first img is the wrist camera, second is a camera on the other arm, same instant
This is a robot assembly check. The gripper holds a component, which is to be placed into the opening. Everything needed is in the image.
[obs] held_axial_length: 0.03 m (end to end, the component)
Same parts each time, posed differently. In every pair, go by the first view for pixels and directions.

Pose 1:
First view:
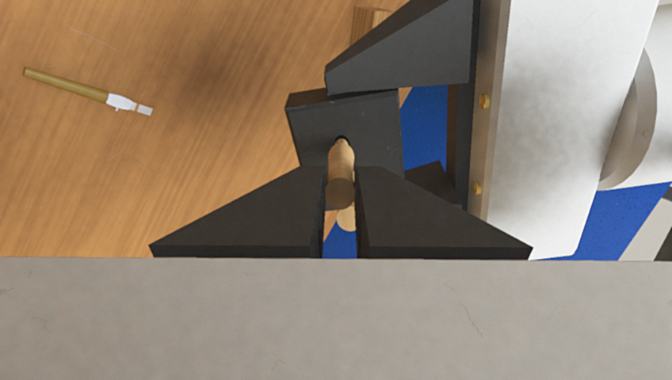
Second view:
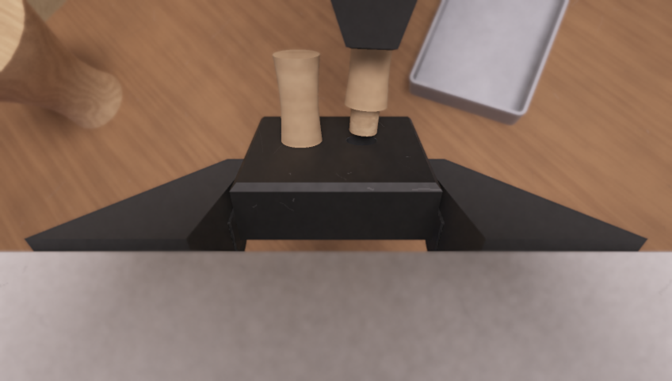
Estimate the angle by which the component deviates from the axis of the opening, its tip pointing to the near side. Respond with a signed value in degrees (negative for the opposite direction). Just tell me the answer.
-2.6

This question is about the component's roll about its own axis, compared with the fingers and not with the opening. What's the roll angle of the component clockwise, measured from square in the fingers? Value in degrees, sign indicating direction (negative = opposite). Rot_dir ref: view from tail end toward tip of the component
0.0

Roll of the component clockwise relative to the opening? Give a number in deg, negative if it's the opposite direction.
9.6

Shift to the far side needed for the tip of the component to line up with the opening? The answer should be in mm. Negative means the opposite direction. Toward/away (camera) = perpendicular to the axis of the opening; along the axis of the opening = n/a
0.2

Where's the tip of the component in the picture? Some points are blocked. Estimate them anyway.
(341,147)

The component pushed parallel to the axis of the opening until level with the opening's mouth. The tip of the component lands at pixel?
(341,144)

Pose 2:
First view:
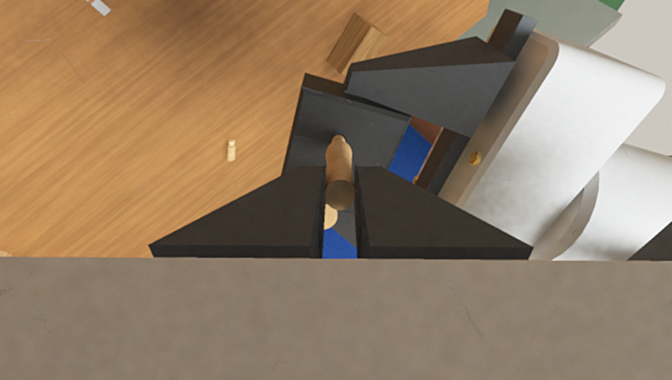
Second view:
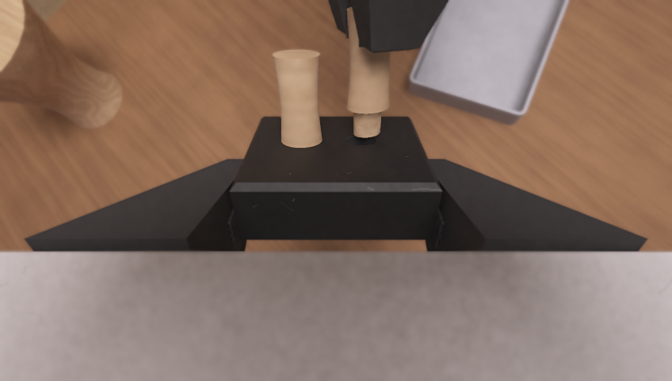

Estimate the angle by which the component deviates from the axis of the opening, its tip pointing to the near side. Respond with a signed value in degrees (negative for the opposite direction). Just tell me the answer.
1.3

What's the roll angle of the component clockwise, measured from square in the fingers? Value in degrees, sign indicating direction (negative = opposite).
1.9

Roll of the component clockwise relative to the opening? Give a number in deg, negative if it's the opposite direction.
-14.3

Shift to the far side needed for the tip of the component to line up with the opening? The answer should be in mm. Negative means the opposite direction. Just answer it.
1.3

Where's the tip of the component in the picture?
(338,143)

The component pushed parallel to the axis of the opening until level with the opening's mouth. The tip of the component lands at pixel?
(338,141)

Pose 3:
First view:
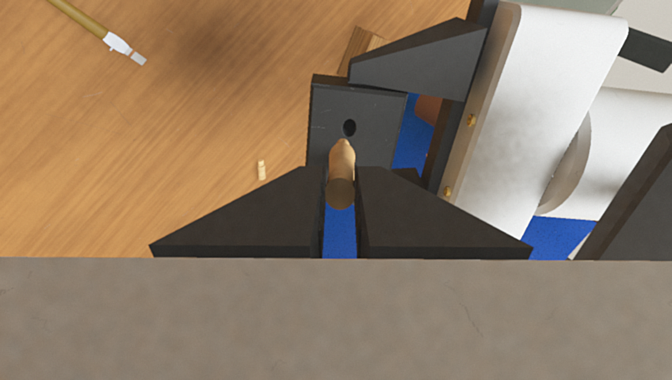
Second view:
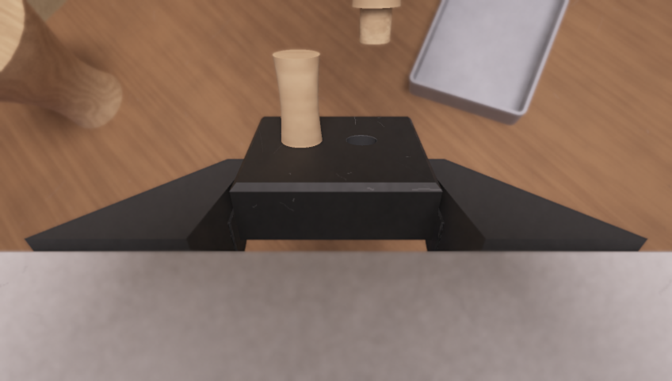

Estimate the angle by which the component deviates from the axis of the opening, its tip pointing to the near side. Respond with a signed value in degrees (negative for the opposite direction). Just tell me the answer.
0.5

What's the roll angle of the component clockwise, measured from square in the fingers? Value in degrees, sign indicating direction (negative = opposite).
0.7

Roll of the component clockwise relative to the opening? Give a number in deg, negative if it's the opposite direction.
-5.6

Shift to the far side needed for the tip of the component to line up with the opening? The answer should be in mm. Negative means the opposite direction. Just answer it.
2.7

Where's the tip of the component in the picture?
(342,147)

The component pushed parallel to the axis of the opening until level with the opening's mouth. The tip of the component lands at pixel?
(342,122)

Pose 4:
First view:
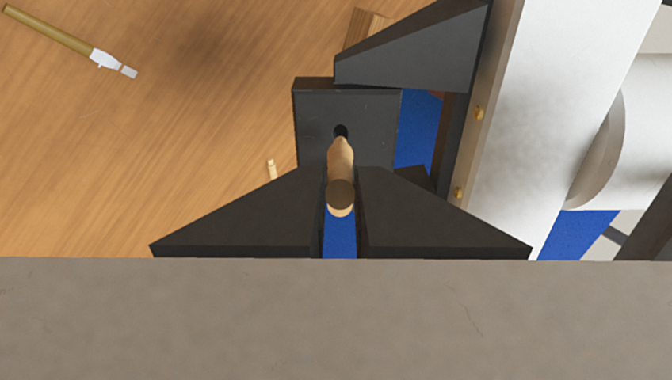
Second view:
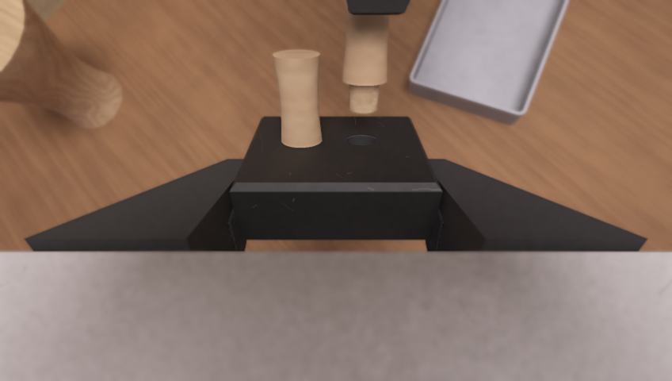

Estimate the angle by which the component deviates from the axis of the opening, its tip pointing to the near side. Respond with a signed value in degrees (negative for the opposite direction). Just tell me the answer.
0.0

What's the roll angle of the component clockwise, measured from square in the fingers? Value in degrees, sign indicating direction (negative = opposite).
0.0

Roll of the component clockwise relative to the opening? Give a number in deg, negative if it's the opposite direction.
0.0

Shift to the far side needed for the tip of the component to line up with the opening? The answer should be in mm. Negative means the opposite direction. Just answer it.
0.0

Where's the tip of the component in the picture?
(340,145)

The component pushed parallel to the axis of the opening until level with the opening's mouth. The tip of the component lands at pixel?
(340,134)

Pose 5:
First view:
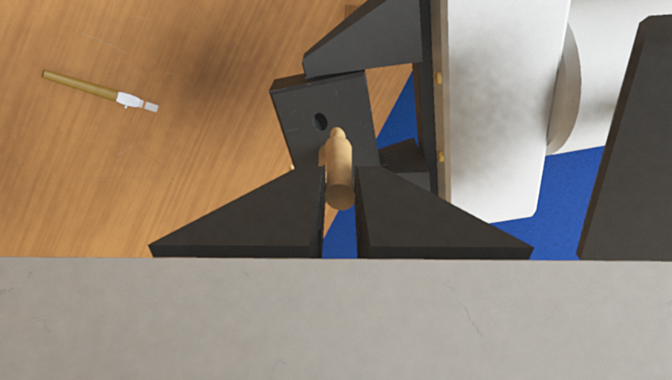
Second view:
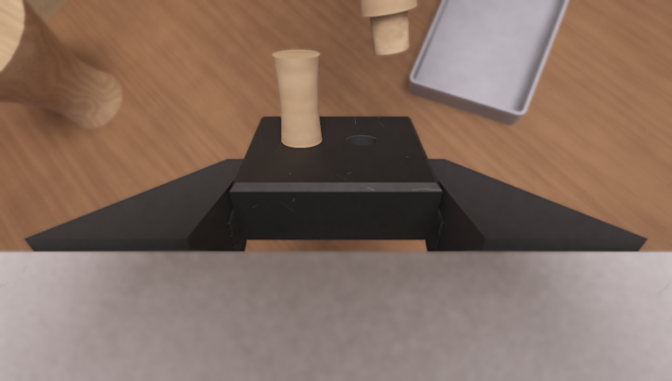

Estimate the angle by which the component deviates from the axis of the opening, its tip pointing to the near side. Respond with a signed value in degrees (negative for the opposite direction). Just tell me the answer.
9.3

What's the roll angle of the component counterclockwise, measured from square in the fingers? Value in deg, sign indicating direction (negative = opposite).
13.5

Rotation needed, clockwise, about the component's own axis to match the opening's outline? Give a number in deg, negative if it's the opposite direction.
2.0

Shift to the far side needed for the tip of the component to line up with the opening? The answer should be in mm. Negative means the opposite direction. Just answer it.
6.7

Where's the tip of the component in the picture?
(337,135)

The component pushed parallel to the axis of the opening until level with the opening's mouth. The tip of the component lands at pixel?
(338,108)
